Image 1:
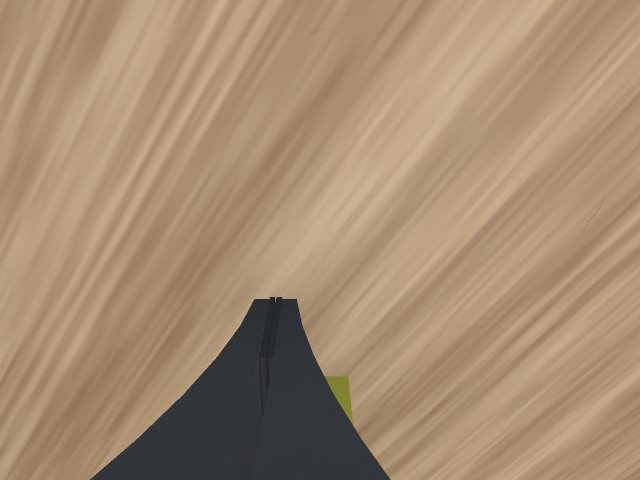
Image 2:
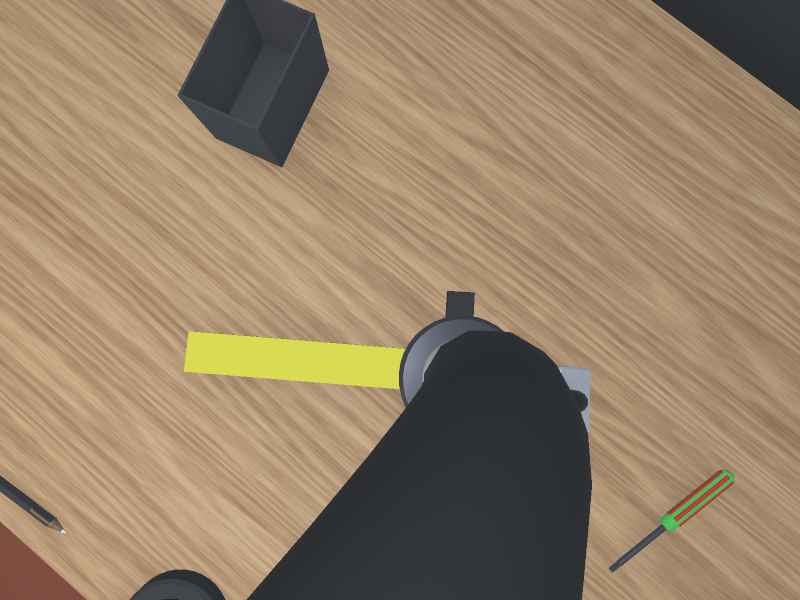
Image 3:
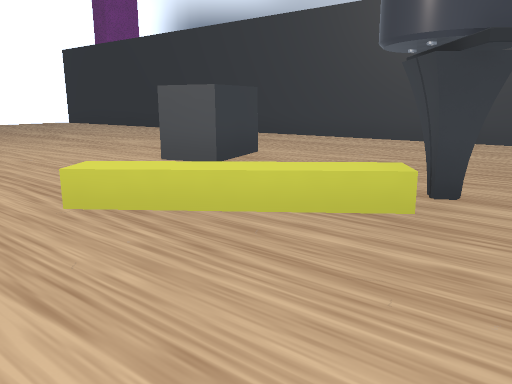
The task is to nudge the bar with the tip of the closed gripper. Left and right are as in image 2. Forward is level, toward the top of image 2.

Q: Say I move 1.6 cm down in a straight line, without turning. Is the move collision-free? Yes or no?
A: No
